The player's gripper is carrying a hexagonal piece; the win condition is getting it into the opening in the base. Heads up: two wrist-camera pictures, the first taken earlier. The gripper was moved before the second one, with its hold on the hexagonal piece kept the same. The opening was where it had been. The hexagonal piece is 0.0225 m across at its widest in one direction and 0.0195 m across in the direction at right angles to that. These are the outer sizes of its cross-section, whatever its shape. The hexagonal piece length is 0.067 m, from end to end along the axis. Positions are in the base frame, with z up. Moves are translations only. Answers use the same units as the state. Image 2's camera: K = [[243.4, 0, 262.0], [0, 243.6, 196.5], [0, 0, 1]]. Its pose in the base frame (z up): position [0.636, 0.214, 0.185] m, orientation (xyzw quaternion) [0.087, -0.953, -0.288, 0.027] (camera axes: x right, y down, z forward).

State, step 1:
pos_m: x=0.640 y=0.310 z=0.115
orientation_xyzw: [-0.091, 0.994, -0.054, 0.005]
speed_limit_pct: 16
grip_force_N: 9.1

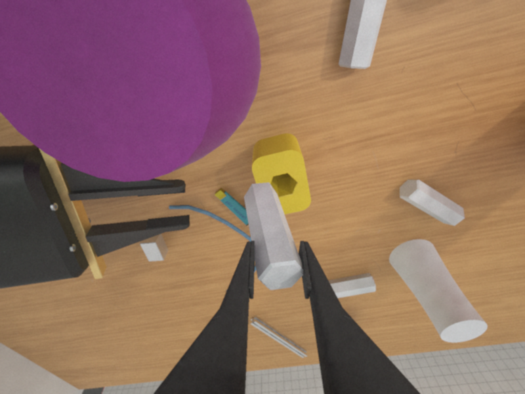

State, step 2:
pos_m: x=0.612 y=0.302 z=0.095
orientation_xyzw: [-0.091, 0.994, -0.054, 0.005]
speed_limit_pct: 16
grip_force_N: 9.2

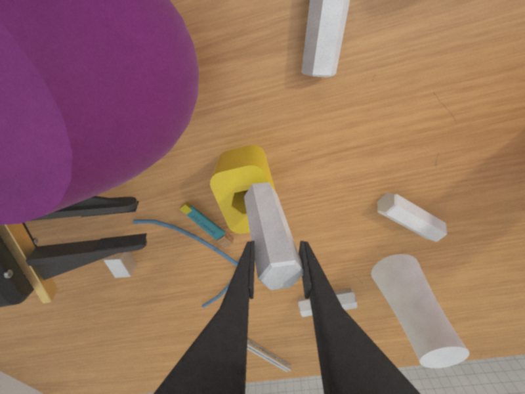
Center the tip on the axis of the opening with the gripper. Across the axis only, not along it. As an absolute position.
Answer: x=0.620 y=0.317 z=0.095
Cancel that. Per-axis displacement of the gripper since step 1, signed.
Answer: x=-0.028 y=-0.008 z=-0.020
